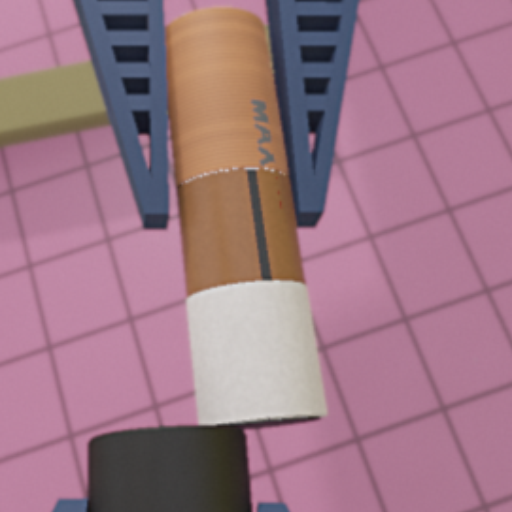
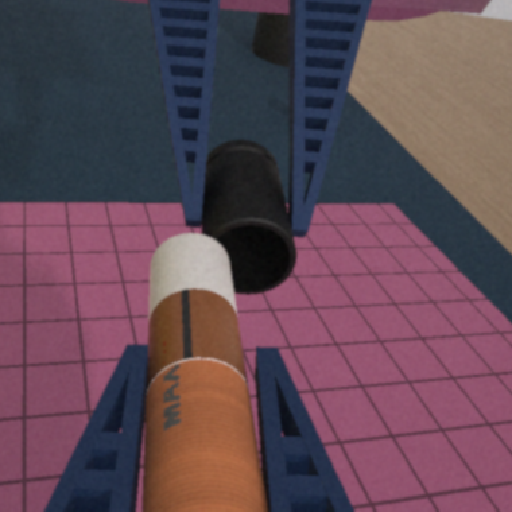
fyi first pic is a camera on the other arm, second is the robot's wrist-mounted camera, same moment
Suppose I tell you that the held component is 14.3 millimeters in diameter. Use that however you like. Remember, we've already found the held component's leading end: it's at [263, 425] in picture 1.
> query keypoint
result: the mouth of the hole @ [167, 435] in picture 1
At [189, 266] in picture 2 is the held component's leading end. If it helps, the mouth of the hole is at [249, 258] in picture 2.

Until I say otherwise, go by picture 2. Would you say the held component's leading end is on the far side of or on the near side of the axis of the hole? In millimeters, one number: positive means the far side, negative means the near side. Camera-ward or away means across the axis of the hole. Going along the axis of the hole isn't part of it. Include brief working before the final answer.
Picture 2: tip at [189, 266], hole at [249, 258]
Picture 1: tip at [263, 425], hole at [167, 435]
Let g be the gap along the axis, d the offset away from picture 2's camera, and s the offset to the right in picture 2
s ≈ -10.8 mm
In picture 2 it looks 0.2 mm out along the axis: 0.66 g + 0.75 d + 0.05 s = 0.2
In picture 1 it looks 0.4 mm out along the axis: 0.99 g - 0.11 d + 0.01 s = 0.4
Solving: g = 0.6 mm, d = 0.5 mm
Final answer: 0.5

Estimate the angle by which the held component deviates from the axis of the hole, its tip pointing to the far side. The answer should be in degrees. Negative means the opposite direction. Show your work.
If it were straight, the held component would be seen about 41° from end-on
It's seen about 38° from end-on
Its tail end leans 41 - 38 = 3° to the near side, so its tip points to the far side
Final answer: 3

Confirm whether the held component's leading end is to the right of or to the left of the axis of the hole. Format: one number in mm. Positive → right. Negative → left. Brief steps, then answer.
Tip at [189, 266], hole at [249, 258]
Gap along the axis ≈ 0.6 mm
Pushed straight in, it lands at [189, 263]
Its miss has a component of 59.8 px left
Scale that way ≈ 5.53 px/mm
Offset = 59.8 / 5.53 = 10.8 mm
Final answer: -10.8

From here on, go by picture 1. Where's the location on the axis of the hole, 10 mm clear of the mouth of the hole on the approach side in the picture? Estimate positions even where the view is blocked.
[163, 340]

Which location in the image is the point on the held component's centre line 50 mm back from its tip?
[212, 31]

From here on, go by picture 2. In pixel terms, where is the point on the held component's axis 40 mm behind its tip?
[203, 492]

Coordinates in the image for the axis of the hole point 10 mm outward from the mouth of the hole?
[254, 301]

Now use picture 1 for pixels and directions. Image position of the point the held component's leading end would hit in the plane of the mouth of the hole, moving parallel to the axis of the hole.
[264, 431]

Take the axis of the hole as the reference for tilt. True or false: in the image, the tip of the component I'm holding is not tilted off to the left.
True
